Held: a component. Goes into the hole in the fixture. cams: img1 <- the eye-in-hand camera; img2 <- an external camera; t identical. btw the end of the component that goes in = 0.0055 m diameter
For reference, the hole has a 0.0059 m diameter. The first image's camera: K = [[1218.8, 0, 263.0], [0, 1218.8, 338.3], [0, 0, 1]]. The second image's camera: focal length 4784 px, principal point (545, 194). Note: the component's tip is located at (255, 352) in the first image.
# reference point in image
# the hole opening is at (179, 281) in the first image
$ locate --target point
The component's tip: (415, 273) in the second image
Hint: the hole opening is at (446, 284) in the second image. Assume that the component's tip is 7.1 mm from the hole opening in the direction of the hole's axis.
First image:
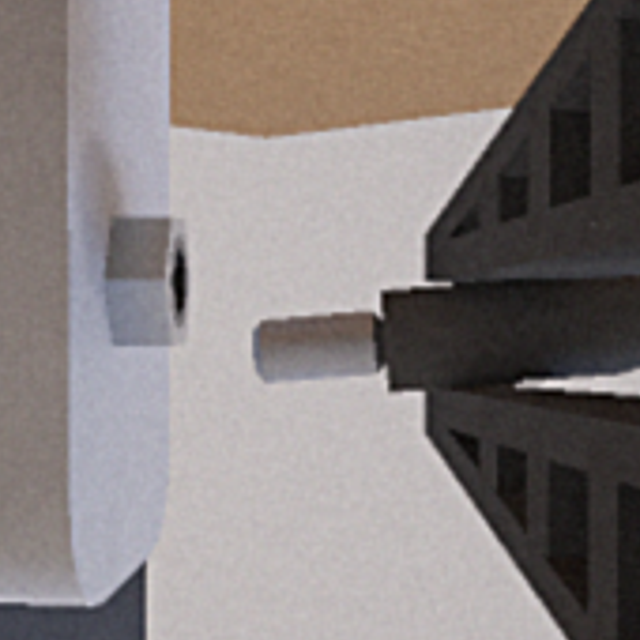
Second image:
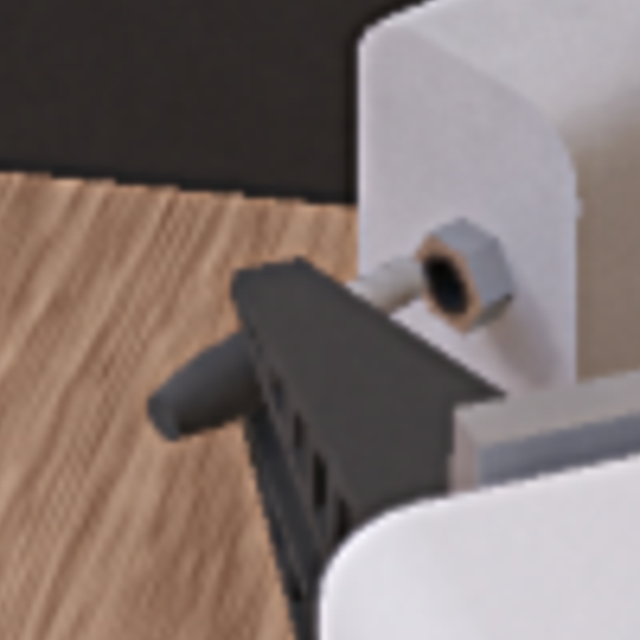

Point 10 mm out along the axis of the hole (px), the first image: (292, 281)
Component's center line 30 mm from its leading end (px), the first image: (615, 322)
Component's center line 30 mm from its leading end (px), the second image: (211, 390)
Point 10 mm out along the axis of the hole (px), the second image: (380, 315)
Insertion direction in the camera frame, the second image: [0.74, -0.35, 0.57]
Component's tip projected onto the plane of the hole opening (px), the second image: (462, 250)
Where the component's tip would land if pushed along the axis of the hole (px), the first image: (173, 351)
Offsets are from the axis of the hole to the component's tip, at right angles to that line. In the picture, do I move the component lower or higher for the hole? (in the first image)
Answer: Move it higher in the picture.
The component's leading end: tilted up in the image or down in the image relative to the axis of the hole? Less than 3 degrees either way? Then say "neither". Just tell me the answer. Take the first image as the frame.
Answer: Down
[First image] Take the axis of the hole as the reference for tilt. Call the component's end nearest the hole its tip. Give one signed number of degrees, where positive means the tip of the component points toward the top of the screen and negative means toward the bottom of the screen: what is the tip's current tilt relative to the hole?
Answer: -5
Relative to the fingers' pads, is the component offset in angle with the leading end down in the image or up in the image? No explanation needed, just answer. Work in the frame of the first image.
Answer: Down
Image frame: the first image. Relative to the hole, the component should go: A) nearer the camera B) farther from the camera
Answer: B
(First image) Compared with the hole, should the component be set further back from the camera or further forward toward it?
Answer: Further back
